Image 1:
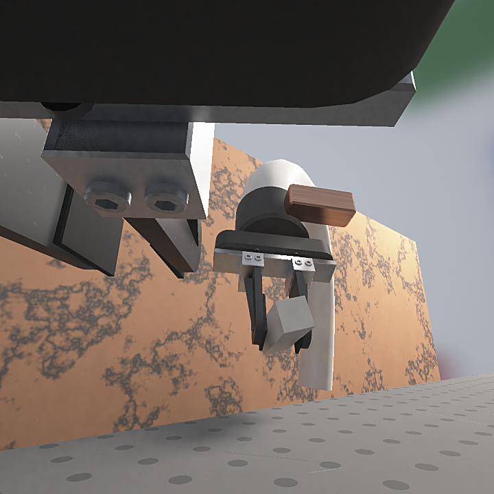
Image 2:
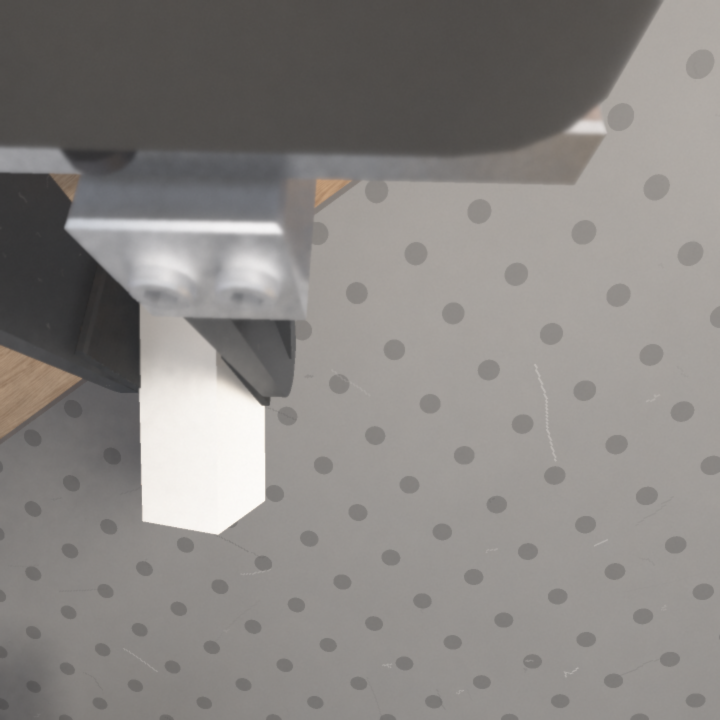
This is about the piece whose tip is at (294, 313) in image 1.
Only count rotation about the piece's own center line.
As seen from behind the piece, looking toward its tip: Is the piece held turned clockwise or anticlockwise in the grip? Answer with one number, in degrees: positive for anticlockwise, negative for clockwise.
-17
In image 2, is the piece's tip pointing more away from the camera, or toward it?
away
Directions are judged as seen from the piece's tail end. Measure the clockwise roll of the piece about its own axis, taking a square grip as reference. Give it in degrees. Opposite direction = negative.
17
